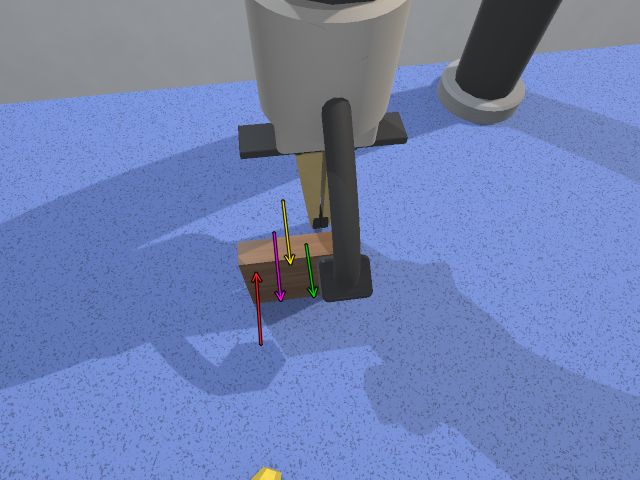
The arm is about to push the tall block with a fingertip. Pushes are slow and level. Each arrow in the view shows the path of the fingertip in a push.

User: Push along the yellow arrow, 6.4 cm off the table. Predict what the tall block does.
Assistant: It starts to tip over.
